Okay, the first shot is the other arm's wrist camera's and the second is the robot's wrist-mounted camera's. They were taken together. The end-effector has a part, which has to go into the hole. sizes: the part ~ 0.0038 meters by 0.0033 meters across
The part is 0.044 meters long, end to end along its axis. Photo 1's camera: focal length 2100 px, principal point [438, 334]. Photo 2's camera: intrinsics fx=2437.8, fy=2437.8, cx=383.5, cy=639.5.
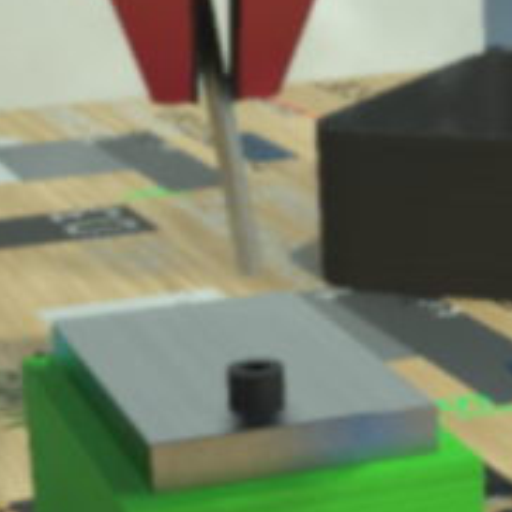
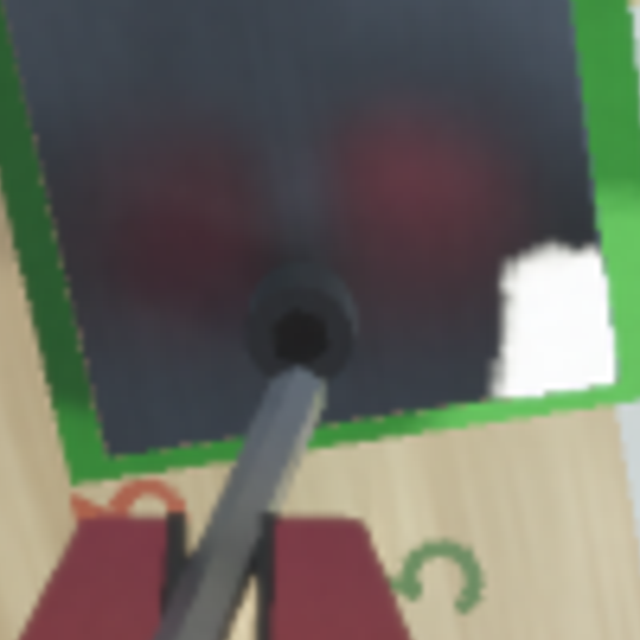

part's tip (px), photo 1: [251, 271]
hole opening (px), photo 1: [255, 366]
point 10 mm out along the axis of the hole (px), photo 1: [250, 293]
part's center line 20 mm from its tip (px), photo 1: [223, 122]
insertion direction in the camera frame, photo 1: [0.03, 0.96, 0.27]
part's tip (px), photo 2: [298, 391]
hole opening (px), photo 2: [299, 337]
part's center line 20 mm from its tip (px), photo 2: [243, 518]
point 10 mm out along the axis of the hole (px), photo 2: [295, 388]
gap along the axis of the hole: 13 mm
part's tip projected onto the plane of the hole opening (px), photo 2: [304, 326]
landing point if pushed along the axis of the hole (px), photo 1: [256, 364]
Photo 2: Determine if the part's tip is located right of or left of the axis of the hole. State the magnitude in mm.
0 mm
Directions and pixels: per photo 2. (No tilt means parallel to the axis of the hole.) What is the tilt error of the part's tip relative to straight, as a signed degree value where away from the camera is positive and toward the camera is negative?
-2°
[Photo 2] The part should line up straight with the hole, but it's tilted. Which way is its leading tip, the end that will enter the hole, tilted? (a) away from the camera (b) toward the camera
b
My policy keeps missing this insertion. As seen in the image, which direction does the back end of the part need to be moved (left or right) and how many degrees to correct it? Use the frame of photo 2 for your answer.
Right, 7 degrees
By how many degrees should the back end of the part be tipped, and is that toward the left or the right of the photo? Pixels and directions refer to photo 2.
7°, toward the right.
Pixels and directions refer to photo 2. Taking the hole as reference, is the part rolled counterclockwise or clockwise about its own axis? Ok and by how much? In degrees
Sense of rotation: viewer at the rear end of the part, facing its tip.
Can't tell exactly from this view: probably between 30 degrees clockwise and 1 degree counterclockwise. A closer look or another angle would help.
